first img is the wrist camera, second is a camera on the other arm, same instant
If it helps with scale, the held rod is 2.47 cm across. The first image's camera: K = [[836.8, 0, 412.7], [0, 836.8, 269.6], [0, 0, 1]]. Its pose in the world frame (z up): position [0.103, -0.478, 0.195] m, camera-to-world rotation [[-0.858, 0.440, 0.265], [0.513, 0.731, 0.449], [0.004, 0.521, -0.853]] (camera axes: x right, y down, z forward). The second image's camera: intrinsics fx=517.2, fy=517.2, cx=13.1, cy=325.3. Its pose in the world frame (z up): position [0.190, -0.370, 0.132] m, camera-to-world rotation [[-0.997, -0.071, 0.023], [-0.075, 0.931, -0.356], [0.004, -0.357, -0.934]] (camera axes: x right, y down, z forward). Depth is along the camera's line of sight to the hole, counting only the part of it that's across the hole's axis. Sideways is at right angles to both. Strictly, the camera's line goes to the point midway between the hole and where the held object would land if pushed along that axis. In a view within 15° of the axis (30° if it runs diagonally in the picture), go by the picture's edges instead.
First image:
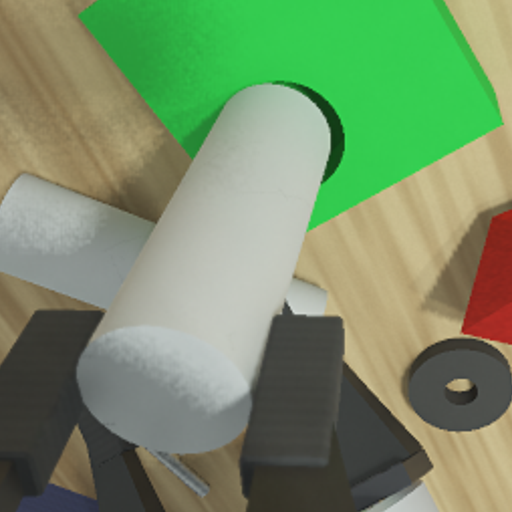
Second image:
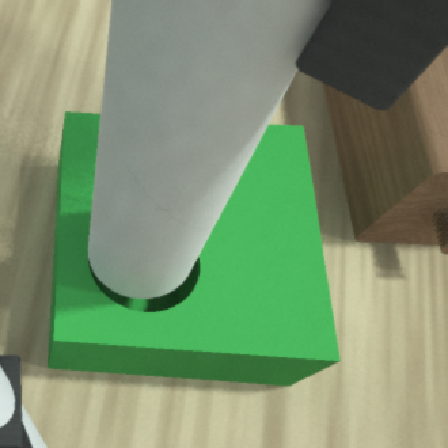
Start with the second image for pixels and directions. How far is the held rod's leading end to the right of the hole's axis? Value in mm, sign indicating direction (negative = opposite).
-1.8
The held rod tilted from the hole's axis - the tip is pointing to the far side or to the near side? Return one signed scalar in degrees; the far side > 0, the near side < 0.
4
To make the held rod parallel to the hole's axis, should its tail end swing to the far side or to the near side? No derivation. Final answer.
far side
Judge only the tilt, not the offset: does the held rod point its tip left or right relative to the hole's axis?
right
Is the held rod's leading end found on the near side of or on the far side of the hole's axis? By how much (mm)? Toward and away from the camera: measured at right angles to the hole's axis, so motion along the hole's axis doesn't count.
far side, 1.3 mm
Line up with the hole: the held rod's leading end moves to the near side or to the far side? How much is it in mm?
near side, 1.3 mm
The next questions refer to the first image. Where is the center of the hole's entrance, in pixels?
[284, 139]
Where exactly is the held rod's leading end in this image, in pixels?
[274, 137]
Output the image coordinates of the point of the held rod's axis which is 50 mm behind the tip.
[217, 270]
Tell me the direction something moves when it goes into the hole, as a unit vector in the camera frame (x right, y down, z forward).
[0.00, -0.52, 0.85]
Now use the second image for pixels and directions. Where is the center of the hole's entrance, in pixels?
[144, 260]
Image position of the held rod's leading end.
[140, 250]
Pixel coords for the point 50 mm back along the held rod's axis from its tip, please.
[188, 89]
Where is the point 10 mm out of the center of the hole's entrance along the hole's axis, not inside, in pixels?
[154, 239]
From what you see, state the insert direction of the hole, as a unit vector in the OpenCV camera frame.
[0.00, 0.36, 0.93]
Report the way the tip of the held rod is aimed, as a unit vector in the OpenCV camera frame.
[0.09, 0.33, 0.94]
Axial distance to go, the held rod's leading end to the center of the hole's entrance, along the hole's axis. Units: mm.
1.3 mm
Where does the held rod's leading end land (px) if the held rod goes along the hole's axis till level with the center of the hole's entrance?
[139, 253]
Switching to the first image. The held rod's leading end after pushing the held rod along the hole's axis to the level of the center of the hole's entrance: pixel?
[275, 134]
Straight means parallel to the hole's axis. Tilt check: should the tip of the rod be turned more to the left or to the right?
left
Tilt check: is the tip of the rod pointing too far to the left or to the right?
right
